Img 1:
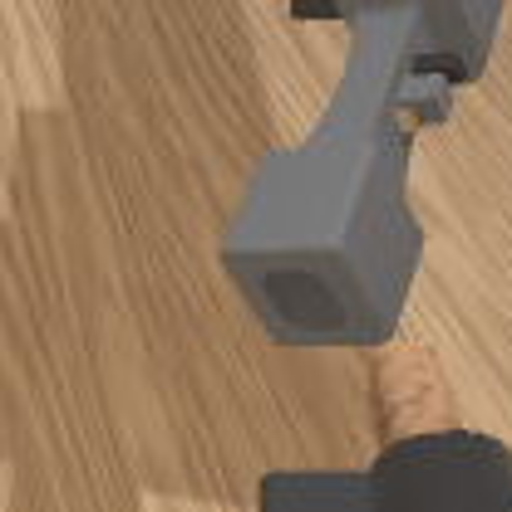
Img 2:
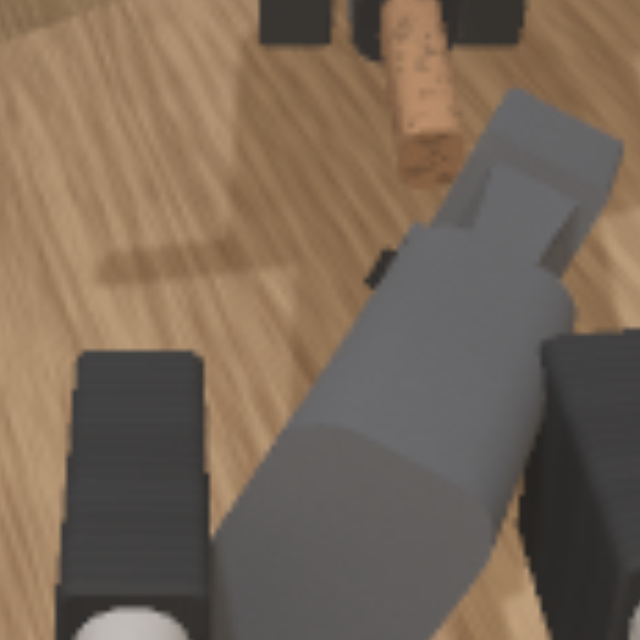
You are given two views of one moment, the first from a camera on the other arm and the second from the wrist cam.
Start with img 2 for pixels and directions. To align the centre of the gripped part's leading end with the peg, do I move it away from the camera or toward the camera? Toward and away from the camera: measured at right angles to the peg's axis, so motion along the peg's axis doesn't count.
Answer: Away

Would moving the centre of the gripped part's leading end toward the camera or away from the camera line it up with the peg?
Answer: Away

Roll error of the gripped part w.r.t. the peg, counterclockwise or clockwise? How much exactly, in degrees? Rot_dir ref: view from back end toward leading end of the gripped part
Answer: Clockwise, 20°

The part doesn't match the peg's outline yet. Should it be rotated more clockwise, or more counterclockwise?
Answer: It should be rotated more counterclockwise.

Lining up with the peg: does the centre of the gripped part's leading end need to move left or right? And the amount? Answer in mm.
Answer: Left, 9 mm

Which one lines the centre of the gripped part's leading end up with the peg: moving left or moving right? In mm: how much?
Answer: Left, 9 mm

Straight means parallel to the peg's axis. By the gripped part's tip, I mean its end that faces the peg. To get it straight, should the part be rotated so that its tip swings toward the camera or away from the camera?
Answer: Toward the camera

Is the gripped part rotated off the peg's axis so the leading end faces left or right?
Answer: Right

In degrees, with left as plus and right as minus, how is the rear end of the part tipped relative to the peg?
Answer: +14°

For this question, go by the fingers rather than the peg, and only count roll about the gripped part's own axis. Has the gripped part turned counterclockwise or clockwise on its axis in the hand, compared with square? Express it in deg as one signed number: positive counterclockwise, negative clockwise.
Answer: -26

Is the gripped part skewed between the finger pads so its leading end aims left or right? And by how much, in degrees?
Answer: Right, 21°

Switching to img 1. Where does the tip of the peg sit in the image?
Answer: (402, 378)

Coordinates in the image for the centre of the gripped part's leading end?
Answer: (304, 301)

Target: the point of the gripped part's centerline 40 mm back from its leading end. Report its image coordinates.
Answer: (407, 26)

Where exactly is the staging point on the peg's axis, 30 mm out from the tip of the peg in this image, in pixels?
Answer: (364, 245)

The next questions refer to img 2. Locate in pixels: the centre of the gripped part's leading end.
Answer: (532, 178)

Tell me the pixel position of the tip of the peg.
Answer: (432, 159)

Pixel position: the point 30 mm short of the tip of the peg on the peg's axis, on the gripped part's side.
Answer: (469, 401)

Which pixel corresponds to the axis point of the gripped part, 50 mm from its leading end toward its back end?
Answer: (417, 413)

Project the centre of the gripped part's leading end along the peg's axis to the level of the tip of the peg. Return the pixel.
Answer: (520, 122)

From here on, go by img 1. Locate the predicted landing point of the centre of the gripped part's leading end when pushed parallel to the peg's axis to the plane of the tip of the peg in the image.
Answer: (311, 338)

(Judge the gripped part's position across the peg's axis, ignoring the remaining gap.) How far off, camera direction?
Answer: 6 mm too close to the camera.

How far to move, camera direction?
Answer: 6 mm away from the camera.

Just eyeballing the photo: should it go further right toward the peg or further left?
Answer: It should go further right.

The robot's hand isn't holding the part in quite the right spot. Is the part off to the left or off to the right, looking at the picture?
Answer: It's off to the left.

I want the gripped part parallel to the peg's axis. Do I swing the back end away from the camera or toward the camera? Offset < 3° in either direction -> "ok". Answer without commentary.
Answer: Away

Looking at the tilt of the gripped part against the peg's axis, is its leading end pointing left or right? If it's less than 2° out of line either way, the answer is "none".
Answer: Left

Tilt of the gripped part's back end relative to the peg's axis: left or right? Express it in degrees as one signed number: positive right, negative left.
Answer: 26
